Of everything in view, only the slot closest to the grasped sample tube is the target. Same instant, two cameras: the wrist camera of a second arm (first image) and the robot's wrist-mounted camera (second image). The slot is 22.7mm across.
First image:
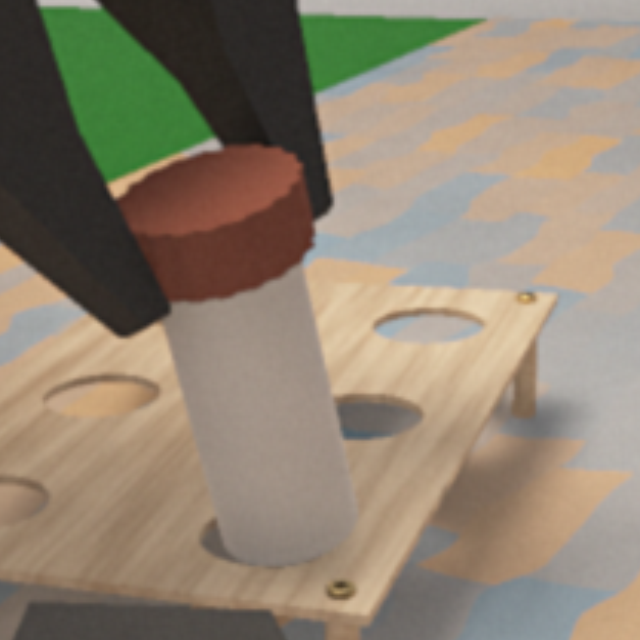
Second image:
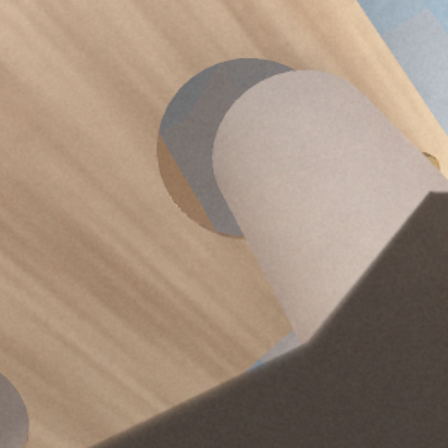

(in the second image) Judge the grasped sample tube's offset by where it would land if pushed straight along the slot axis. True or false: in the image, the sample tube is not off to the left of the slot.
True

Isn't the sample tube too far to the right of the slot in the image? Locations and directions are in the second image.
Yes

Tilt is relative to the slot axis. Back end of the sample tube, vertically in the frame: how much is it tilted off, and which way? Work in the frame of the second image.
14°, down

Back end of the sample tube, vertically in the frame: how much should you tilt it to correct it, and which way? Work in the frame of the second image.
14°, up

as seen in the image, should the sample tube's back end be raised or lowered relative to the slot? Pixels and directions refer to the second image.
it should be raised.
